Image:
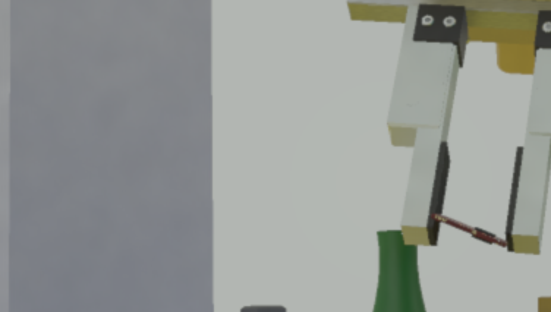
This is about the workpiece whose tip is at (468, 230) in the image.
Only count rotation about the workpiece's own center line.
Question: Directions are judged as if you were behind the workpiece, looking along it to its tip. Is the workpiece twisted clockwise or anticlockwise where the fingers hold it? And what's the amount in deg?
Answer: Anticlockwise, 17.7 deg
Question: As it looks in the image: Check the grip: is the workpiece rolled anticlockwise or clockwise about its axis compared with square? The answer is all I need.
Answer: Clockwise
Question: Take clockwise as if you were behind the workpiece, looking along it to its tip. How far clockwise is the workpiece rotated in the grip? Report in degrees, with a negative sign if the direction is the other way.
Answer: -17.7
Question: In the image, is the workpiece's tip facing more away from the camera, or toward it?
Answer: Toward
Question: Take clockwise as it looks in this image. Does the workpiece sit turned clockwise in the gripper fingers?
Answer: Yes
